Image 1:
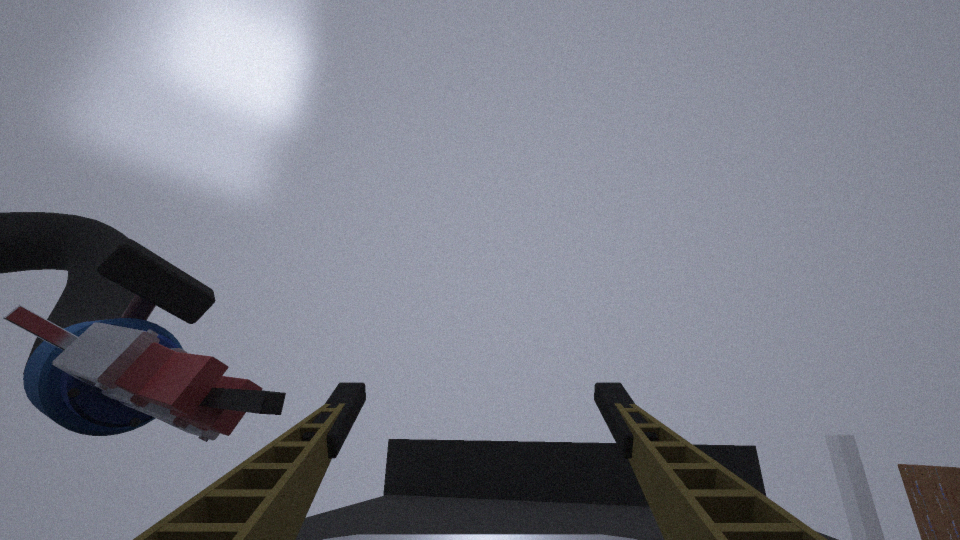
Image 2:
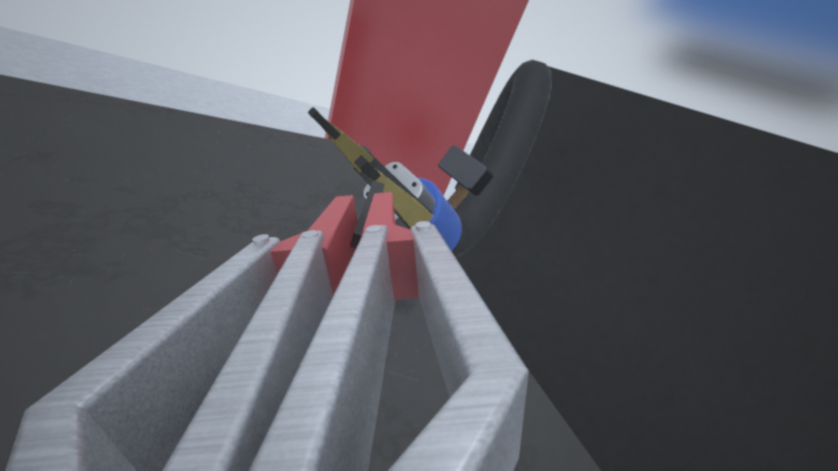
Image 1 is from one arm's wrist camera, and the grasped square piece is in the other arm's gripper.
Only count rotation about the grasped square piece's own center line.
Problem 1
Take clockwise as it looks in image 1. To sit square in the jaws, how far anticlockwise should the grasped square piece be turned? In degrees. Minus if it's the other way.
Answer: -23.7
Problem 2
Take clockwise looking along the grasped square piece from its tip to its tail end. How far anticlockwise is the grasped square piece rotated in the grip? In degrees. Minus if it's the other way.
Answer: 23.7
